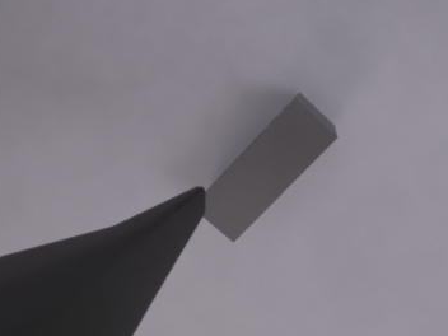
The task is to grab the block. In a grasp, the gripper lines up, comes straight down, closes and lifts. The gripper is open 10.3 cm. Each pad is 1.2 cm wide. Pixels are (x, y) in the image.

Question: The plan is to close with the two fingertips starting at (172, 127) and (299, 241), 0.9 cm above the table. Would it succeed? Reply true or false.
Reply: true
